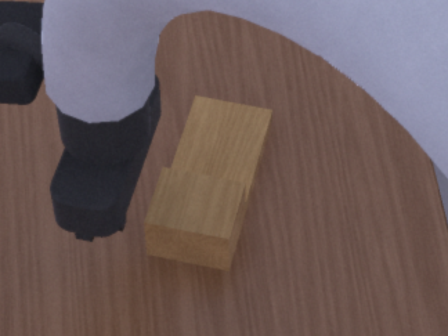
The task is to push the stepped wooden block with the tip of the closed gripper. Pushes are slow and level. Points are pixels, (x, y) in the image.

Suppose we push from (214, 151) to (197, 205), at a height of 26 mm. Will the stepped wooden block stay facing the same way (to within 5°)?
Yes
